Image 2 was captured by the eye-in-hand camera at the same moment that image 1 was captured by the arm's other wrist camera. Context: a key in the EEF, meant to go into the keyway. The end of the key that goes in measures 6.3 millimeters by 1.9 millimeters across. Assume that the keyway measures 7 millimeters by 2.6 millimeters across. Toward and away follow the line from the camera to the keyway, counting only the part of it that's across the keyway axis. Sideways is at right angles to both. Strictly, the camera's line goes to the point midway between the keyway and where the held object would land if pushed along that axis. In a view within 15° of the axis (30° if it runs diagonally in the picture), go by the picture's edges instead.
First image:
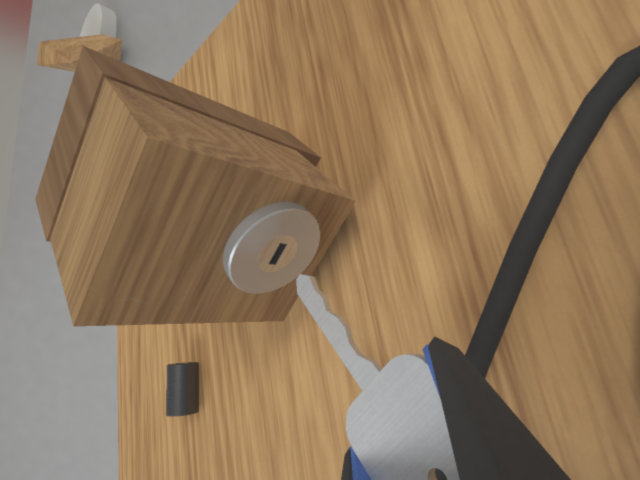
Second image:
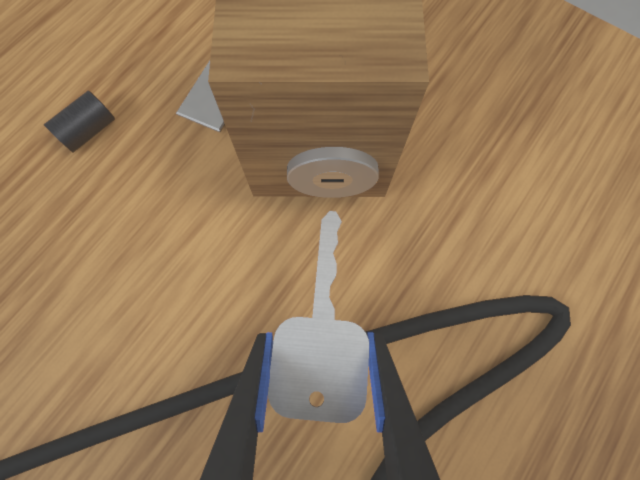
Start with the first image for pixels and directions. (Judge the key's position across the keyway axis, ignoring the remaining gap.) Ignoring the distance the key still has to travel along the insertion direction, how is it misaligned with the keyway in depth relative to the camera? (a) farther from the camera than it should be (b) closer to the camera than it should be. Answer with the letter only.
a
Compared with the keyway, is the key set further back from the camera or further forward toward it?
Further back
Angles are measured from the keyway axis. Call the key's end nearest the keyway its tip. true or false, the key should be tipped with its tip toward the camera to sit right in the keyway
false
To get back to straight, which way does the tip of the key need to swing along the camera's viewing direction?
Away from the camera
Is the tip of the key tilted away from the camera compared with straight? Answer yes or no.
no
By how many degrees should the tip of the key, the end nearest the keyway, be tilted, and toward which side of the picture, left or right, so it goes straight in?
4° to the left
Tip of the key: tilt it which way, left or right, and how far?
4° to the left
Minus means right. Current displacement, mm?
-0.7 mm
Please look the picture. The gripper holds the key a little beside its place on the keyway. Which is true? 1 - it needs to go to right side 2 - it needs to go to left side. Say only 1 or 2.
2
